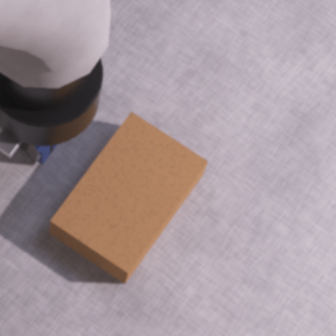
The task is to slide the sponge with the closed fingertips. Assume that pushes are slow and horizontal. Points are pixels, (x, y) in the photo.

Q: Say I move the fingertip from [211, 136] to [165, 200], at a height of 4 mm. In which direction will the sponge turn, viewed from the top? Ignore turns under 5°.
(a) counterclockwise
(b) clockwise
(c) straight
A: b
